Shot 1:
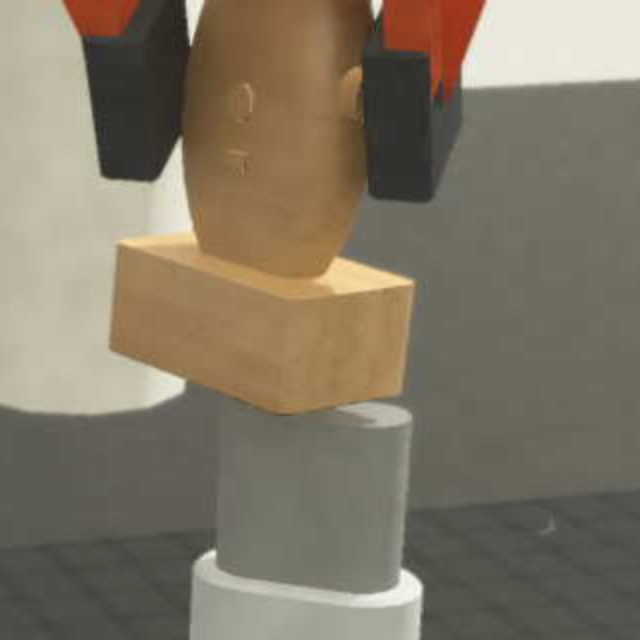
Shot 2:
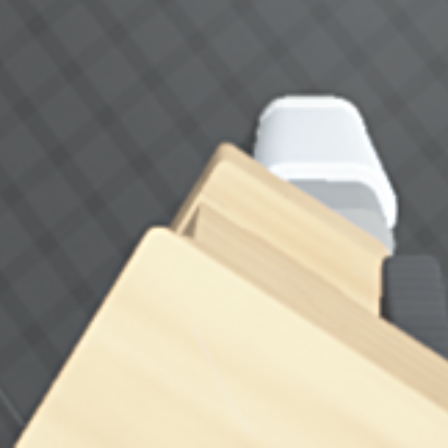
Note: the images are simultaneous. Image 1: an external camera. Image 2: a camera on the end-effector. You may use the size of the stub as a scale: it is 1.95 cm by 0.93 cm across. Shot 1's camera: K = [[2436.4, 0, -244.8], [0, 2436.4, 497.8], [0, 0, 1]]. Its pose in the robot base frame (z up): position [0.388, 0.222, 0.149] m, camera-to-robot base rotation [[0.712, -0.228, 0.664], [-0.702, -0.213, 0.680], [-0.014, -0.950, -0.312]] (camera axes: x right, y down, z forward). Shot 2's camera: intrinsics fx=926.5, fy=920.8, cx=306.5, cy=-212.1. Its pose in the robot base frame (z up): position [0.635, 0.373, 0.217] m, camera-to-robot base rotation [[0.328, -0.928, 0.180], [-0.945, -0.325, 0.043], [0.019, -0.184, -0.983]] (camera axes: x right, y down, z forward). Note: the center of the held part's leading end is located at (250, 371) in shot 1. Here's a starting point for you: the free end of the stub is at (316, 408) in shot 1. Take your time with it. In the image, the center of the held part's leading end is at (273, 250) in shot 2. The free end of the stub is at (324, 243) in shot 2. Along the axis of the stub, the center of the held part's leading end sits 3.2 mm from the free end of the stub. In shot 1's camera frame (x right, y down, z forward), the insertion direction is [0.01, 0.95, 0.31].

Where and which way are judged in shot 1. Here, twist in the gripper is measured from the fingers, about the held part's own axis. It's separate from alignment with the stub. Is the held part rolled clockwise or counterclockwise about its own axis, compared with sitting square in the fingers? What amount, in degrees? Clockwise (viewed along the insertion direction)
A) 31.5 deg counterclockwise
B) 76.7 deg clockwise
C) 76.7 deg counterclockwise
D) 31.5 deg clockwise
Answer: D
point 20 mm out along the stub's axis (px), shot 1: (327, 219)
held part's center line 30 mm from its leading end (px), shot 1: (280, 85)
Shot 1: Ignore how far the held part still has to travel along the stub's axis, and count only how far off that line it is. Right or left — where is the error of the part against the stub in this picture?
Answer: Left
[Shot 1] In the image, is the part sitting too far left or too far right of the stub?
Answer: Left
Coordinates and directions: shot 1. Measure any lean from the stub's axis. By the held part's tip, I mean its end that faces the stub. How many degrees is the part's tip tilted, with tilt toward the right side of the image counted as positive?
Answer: -2.9°
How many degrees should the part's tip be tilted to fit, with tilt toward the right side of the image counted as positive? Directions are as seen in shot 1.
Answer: 2.9°
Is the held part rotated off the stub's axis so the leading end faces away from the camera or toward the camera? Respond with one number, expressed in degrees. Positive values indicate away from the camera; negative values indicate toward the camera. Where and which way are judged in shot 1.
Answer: +0.6
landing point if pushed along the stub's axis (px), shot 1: (248, 400)
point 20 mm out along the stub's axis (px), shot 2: (331, 294)
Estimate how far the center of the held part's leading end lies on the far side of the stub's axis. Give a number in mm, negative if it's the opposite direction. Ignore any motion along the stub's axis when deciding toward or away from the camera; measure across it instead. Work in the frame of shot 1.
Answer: +2
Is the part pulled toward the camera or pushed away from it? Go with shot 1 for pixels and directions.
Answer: pushed
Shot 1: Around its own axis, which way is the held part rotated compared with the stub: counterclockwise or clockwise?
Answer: clockwise
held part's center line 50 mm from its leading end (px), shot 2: (293, 431)
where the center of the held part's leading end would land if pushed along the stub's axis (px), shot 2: (273, 243)
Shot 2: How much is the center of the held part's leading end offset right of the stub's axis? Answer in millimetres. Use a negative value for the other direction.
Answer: -7
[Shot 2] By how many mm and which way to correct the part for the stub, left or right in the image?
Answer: 7 mm right
